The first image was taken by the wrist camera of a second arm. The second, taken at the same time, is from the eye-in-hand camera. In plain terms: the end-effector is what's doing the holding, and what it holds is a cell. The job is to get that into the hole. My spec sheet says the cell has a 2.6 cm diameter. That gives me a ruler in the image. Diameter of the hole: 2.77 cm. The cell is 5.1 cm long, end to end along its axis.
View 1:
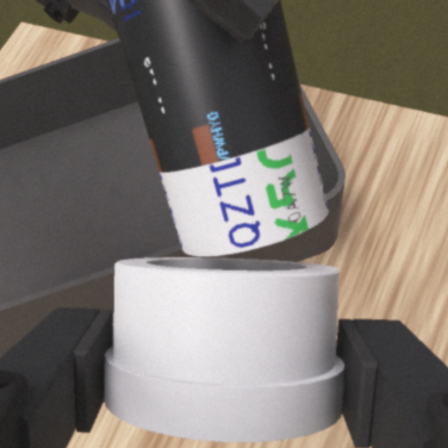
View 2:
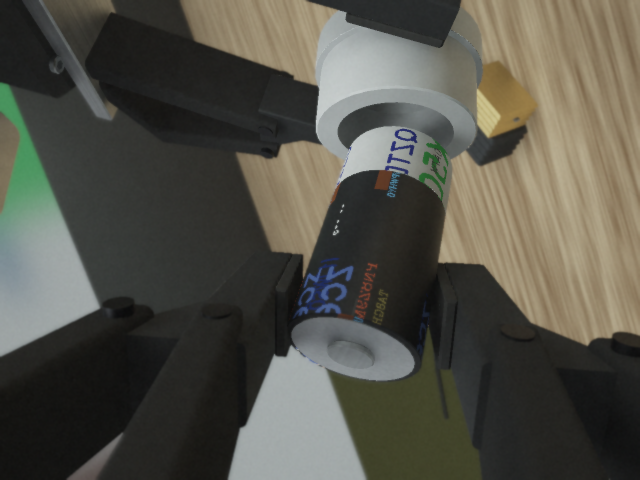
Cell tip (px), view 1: x=254, y=230
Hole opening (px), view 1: x=225, y=264
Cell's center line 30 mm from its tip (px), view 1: x=208, y=56
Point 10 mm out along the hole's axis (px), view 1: x=227, y=206
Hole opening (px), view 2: x=394, y=135
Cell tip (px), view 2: x=398, y=167
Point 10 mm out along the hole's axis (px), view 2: x=393, y=173
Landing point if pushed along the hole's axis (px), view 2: x=399, y=146
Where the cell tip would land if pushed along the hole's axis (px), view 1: x=253, y=264
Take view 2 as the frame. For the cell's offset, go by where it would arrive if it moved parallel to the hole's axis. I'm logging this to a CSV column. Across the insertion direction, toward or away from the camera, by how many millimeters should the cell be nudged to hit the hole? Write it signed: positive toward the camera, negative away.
5.1
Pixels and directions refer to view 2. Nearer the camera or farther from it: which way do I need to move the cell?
Nearer the camera.
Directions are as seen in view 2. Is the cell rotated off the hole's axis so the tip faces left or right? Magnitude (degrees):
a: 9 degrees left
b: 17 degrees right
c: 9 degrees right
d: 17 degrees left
c
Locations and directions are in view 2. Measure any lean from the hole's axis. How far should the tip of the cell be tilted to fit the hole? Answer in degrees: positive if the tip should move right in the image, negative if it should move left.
-9°
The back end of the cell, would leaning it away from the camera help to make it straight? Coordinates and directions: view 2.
Yes
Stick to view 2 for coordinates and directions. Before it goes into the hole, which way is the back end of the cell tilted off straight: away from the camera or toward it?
The back end is tilted 19° toward the camera.
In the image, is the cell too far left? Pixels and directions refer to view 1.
No
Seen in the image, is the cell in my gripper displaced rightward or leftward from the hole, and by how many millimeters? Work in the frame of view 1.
Rightward, 4.7 mm
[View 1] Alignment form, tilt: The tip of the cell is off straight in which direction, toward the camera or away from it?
The tip is off straight by 13° away from the camera.
